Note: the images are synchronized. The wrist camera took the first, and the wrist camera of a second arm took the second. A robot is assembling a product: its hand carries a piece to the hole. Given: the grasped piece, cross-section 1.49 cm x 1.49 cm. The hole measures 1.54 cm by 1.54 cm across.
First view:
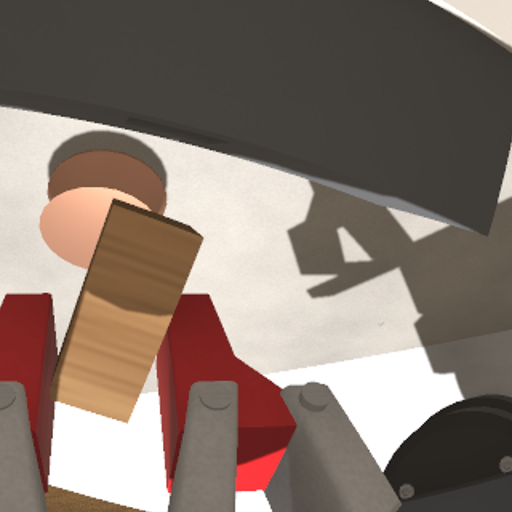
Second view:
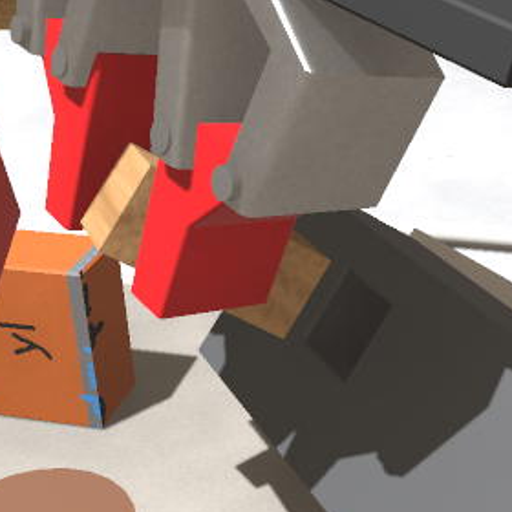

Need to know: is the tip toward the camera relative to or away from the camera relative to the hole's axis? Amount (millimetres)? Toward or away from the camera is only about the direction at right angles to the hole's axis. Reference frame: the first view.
toward, 2 mm
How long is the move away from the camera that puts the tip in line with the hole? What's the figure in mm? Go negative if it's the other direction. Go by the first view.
2
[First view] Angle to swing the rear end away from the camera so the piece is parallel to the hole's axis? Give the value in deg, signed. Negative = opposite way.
1
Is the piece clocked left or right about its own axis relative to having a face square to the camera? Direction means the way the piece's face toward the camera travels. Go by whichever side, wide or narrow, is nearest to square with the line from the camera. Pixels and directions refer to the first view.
right
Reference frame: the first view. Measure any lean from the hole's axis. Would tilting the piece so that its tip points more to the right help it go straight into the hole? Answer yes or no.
no
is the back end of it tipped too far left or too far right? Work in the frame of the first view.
left
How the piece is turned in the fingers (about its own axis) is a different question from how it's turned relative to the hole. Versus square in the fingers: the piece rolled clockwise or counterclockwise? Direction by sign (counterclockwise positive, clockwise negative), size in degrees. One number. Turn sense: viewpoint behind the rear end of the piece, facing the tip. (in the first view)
0
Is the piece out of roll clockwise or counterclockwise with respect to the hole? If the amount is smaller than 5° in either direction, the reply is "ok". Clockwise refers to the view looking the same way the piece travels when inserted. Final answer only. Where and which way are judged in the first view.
ok
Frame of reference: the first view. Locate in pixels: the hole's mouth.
(172,131)
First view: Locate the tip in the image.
(155,215)
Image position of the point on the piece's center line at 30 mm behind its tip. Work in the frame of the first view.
(96,371)
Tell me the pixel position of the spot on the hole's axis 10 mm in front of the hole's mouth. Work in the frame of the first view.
(159,187)
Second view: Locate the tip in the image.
(291,283)
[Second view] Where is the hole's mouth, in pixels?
(345,323)
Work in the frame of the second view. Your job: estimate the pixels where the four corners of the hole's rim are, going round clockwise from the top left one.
(347,269), (390,305), (343,381), (303,340)
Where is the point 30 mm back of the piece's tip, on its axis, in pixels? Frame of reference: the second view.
(139,206)
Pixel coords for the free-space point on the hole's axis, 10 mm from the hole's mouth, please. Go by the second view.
(304,304)
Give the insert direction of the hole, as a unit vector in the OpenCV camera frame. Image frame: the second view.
[0.69, 0.40, 0.61]
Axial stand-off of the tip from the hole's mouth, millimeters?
15 mm
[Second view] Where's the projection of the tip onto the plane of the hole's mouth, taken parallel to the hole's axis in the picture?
(352,312)
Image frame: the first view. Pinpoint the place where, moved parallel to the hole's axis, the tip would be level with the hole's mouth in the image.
(175,130)
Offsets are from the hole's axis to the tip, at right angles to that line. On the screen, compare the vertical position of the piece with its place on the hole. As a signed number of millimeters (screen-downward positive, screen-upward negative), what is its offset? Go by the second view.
-2 mm
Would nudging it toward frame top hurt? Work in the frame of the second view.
Yes
